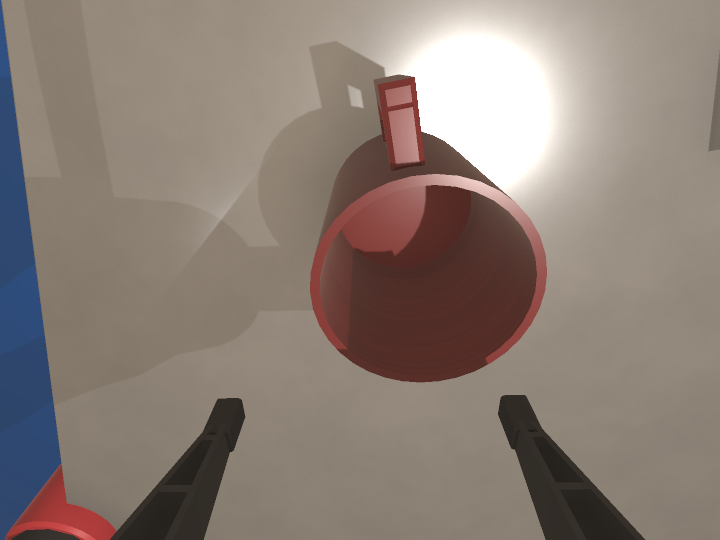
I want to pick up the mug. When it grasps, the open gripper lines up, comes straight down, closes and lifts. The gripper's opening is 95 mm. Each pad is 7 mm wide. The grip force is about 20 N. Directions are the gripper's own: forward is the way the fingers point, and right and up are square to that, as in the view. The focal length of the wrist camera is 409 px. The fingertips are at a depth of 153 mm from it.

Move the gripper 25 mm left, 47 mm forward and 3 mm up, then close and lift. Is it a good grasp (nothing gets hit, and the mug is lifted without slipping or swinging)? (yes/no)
no

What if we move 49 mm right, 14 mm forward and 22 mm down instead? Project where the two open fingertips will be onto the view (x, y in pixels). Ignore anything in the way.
[373, 422] and [599, 419]

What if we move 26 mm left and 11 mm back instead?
[162, 431] and [432, 428]
